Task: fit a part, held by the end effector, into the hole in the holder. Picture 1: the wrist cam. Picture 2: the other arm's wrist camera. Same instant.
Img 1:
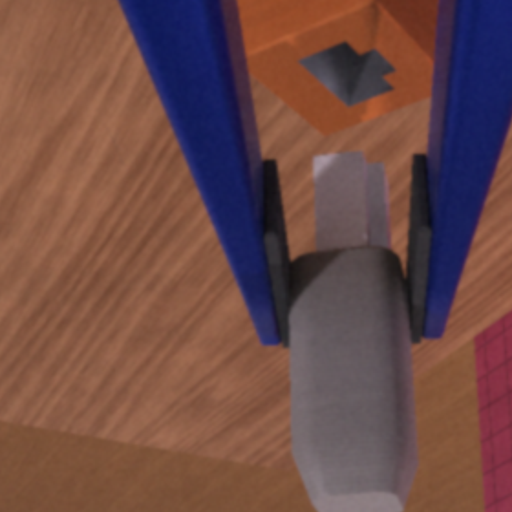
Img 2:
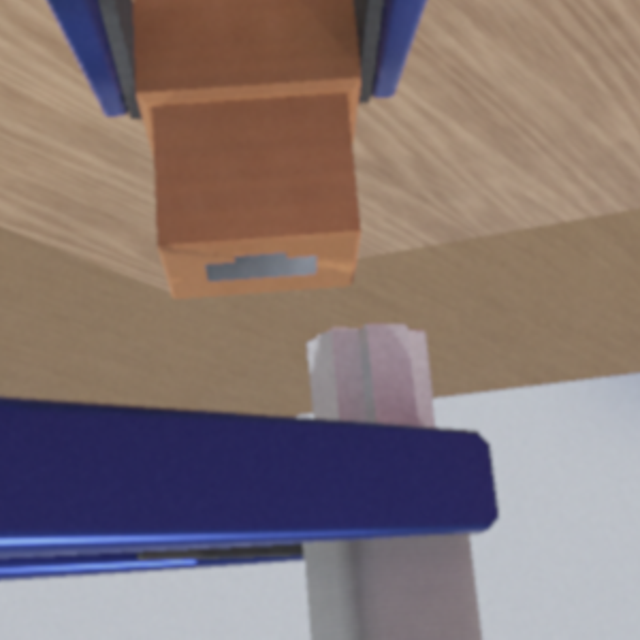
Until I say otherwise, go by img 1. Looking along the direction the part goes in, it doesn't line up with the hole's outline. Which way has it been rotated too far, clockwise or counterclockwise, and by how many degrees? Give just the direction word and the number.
clockwise 23

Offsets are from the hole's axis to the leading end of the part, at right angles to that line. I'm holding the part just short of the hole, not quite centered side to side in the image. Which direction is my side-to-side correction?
Rightward.

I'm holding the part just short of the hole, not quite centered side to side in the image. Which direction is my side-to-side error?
Leftward.

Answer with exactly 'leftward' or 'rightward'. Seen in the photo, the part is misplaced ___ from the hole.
leftward

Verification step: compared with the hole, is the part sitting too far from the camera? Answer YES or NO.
YES

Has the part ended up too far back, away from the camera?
Yes
